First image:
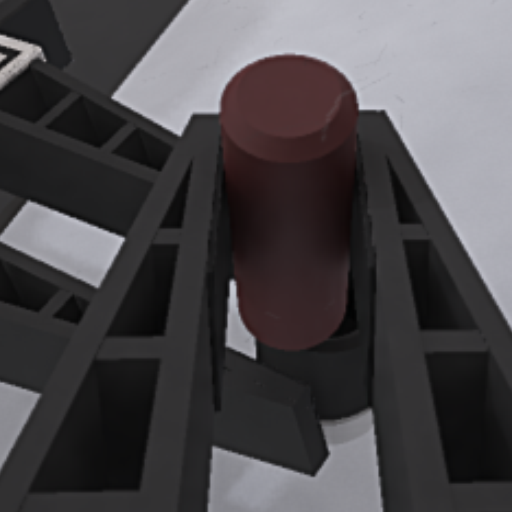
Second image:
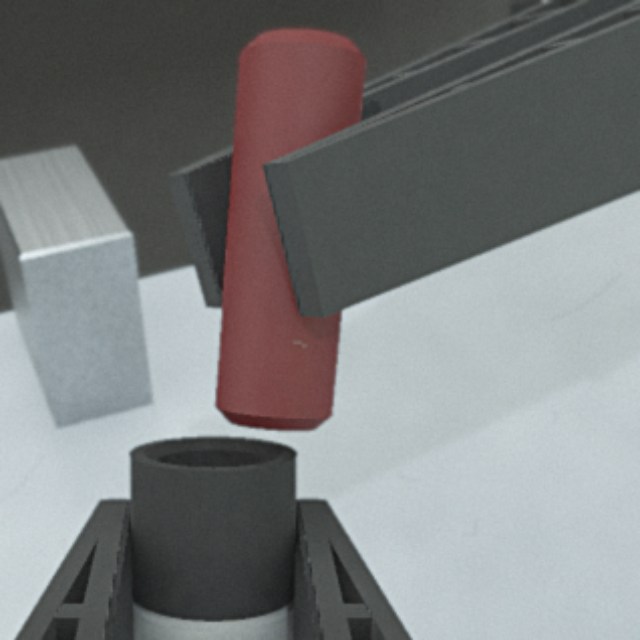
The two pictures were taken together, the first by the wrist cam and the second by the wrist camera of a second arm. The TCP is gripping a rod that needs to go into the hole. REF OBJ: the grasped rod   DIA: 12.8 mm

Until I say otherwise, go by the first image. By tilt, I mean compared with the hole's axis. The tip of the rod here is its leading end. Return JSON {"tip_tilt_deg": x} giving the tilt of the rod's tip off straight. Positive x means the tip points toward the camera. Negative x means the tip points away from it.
{"tip_tilt_deg": -5}
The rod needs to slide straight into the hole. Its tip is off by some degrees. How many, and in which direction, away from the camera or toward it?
5 degrees, away from the camera.
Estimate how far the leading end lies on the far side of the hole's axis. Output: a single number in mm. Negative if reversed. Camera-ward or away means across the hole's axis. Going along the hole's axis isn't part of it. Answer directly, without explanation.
-4.9
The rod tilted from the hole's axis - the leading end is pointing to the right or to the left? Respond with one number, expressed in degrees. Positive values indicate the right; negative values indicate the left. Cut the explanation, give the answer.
0
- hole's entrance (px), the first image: (326, 287)
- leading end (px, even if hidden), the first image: (292, 306)
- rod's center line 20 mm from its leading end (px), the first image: (290, 212)
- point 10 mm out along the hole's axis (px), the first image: (327, 237)
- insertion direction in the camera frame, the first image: [0.00, 0.71, 0.70]
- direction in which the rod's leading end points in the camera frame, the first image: [-0.01, 0.64, 0.77]
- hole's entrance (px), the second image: (213, 451)
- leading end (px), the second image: (272, 425)
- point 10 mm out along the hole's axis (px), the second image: (213, 360)
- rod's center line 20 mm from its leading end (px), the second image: (288, 236)
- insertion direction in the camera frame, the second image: [0.00, 0.97, 0.24]
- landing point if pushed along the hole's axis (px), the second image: (271, 453)
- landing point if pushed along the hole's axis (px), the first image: (292, 321)
